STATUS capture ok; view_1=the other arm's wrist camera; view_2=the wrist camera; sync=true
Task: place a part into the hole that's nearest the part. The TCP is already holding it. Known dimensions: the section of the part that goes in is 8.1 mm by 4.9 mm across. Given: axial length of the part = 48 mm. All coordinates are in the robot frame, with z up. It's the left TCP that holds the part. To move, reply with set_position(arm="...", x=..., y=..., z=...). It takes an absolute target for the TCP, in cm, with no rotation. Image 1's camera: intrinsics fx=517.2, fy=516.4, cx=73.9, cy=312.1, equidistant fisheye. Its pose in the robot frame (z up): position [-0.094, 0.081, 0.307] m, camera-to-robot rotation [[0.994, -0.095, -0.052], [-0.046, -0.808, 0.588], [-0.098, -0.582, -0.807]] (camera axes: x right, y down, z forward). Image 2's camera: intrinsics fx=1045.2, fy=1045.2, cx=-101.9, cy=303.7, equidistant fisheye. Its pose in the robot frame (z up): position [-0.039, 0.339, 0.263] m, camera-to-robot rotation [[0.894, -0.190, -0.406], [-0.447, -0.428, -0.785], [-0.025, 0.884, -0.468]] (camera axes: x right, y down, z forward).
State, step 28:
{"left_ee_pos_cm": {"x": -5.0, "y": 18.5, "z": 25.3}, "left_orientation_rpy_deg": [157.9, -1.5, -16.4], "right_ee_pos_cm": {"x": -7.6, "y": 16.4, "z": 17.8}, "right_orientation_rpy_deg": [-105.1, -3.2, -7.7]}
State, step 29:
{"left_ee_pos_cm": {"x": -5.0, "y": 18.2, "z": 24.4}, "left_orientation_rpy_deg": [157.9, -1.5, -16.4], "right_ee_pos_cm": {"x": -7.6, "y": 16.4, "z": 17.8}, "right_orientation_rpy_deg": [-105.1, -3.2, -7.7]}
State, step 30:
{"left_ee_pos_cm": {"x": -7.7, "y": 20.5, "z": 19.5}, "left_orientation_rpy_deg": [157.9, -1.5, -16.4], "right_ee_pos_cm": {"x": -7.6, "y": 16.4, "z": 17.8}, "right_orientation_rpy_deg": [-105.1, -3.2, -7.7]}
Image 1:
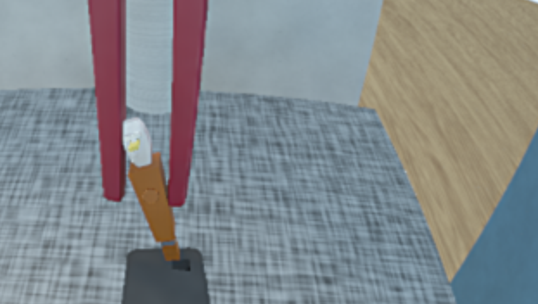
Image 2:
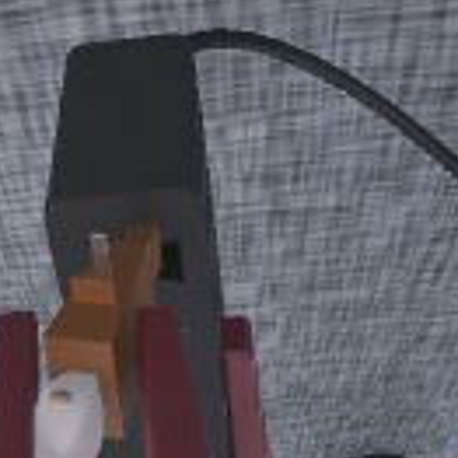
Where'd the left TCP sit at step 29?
{"x": -5.0, "y": 18.2, "z": 24.4}
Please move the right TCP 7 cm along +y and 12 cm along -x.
set_position(arm="right", x=-19.6, y=23.4, z=17.8)
